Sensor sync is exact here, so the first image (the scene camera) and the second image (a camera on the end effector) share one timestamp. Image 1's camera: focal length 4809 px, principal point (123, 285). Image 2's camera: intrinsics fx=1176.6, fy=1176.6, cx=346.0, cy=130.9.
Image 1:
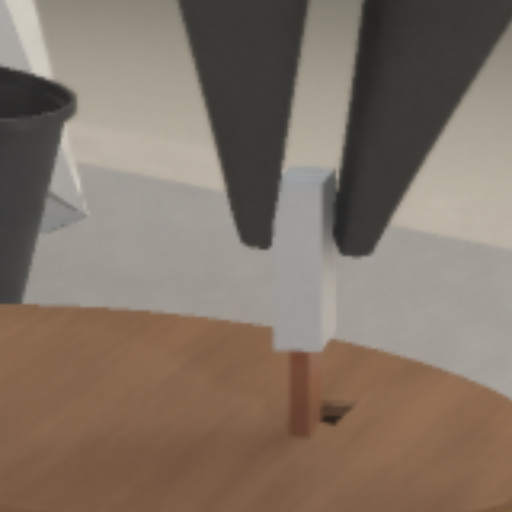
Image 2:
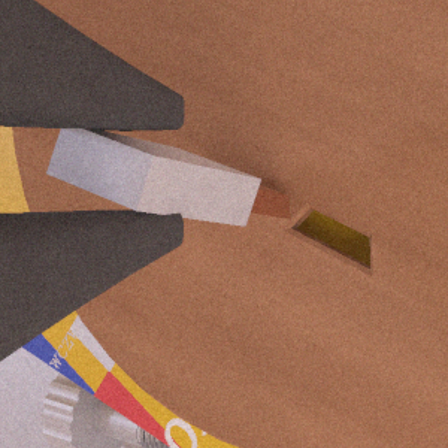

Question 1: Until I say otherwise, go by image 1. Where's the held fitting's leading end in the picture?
(305, 428)

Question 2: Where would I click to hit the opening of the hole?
(329, 410)

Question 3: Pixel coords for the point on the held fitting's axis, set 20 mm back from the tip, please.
(305, 280)

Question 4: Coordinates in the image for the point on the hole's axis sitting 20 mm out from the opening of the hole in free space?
(344, 267)

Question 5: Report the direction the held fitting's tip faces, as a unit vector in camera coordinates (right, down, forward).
[0.01, 0.98, 0.20]

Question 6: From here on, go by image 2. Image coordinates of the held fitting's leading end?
(259, 195)

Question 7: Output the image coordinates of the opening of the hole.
(332, 235)

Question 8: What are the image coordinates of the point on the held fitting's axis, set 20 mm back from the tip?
(173, 179)

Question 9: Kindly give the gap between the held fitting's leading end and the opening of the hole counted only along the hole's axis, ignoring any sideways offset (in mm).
0.3

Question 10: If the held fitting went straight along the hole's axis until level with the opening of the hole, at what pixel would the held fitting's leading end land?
(261, 195)

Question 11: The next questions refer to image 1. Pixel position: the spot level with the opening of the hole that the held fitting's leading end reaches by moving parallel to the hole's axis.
(304, 430)

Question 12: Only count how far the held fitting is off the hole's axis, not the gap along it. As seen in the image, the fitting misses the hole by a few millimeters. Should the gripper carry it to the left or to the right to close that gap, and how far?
To the right, 3.0 mm

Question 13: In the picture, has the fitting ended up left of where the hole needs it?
Yes

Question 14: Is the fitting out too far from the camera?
No

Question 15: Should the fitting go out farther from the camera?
Yes

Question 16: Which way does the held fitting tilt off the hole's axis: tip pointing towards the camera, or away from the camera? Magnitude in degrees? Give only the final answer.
1 degree towards

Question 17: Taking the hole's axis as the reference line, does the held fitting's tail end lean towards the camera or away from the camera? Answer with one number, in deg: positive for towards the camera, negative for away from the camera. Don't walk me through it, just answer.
-1

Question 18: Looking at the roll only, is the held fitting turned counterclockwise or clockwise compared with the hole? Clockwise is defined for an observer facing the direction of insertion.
counterclockwise

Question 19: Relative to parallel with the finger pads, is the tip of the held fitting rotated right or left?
right

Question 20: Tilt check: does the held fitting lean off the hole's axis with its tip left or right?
right

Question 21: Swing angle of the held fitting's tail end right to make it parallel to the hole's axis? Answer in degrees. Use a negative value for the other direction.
6

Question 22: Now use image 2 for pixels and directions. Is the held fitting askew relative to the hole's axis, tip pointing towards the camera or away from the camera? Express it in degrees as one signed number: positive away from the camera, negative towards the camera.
3
